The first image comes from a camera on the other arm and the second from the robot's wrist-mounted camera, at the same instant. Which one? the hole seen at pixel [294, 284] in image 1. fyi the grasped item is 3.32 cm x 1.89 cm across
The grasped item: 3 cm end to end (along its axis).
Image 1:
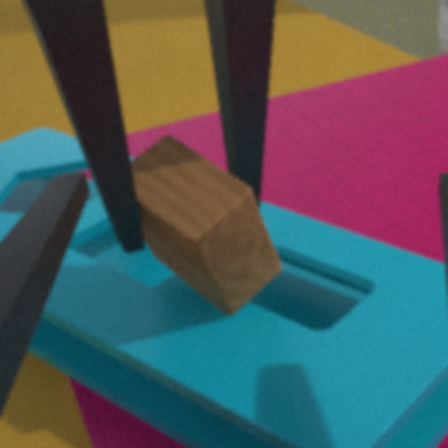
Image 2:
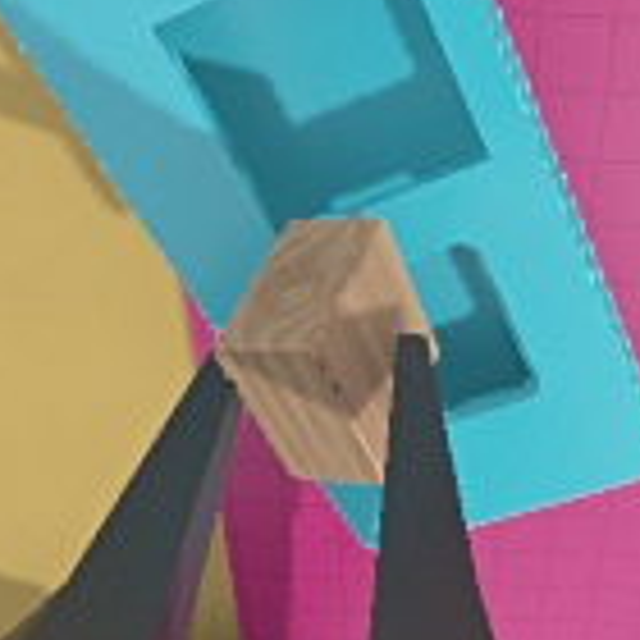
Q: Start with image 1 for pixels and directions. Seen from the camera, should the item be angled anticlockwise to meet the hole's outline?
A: Yes

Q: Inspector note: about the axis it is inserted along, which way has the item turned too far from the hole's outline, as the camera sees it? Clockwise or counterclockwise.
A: clockwise

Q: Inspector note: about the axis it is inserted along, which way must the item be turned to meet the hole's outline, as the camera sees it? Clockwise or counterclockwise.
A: counterclockwise

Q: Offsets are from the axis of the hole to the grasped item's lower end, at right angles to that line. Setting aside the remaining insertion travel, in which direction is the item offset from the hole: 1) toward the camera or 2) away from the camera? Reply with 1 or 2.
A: 2

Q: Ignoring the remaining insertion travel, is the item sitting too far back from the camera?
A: Yes.

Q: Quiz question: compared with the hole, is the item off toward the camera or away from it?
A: Away from it

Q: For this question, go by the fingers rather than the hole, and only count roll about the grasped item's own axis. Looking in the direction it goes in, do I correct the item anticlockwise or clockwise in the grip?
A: clockwise

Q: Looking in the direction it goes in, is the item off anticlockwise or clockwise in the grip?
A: anticlockwise

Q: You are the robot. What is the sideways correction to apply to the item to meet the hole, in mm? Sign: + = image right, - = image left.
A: +19 mm

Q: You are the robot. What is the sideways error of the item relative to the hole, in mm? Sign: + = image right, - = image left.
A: -19 mm

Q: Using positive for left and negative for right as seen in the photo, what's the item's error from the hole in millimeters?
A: +19 mm

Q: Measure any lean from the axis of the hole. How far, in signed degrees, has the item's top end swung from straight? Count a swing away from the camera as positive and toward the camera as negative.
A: -17°

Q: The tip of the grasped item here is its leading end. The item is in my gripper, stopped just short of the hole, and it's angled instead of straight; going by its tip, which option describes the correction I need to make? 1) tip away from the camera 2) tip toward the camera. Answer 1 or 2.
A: 2

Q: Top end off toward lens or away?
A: toward

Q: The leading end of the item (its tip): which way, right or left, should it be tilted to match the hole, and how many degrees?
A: Left, 10°
